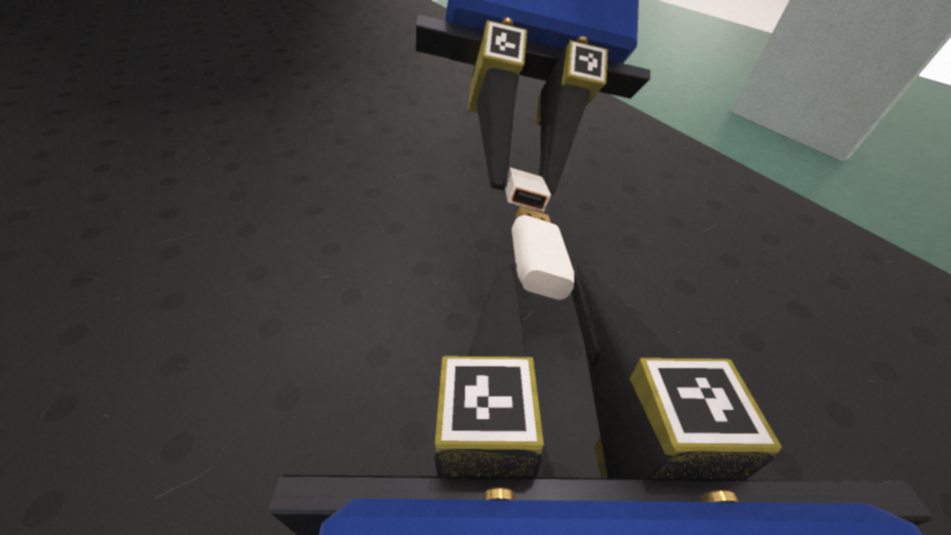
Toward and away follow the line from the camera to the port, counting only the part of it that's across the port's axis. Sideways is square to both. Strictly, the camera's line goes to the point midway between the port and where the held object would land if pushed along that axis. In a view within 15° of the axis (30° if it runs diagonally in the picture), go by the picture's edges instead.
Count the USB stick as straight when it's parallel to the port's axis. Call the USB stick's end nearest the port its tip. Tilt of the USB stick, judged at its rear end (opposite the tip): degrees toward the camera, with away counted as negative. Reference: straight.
-2.6°
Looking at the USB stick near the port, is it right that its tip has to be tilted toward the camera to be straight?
No
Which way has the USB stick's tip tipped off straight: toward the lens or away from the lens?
Toward the lens, by 2.6°.
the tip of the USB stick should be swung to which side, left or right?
left
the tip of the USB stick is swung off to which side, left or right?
right
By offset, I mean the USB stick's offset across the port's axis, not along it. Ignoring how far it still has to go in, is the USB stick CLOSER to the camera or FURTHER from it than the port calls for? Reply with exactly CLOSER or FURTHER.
FURTHER
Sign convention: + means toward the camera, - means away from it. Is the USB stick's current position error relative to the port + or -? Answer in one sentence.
The error is -.
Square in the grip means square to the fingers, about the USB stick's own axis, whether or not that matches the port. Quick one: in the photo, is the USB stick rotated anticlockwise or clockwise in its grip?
It's rotated clockwise in its grip.
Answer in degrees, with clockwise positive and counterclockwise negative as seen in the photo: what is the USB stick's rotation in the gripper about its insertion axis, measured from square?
+18.1°
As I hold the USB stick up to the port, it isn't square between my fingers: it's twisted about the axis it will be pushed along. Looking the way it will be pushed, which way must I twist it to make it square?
Counterclockwise
